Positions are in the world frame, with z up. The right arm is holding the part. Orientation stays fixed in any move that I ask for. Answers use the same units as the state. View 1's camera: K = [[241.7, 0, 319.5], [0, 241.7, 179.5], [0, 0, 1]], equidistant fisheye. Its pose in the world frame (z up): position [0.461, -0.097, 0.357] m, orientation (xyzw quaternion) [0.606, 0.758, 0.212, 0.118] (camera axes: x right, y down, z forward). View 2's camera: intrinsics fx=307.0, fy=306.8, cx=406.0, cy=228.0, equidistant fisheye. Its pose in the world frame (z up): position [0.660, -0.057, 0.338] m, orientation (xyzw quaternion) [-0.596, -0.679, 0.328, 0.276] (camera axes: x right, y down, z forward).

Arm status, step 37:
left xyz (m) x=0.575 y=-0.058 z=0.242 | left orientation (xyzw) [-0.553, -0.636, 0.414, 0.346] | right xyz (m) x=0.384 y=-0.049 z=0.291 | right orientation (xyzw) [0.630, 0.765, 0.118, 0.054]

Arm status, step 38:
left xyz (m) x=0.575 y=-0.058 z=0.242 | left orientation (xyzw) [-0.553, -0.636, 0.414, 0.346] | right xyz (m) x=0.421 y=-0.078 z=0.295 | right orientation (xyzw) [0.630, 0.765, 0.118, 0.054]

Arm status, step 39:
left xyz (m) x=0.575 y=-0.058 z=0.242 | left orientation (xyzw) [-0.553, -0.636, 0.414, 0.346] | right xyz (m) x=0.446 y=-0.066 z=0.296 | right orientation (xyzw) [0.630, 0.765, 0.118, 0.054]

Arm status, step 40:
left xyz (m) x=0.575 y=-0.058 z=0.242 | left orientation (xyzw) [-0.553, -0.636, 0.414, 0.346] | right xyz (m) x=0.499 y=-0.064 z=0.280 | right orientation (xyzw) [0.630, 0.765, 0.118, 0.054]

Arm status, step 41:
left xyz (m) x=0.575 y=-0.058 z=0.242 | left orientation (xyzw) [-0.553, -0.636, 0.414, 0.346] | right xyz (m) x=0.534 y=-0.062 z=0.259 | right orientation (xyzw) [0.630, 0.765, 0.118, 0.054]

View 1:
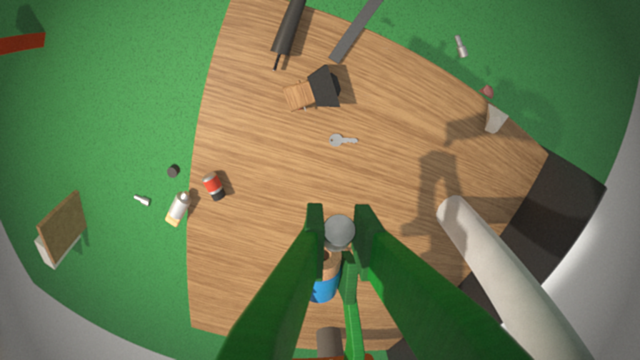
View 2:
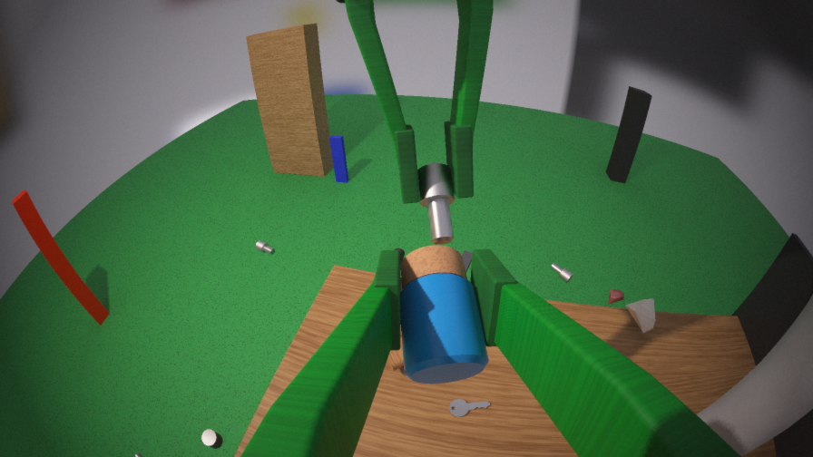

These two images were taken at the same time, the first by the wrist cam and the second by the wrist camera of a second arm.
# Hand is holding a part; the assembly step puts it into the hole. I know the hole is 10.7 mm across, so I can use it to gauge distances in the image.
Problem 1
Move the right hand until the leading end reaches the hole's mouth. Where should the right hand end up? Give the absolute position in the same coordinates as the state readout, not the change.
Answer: x=0.546 y=-0.066 z=0.256
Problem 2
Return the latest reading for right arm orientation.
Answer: [0.630, 0.765, 0.118, 0.054]
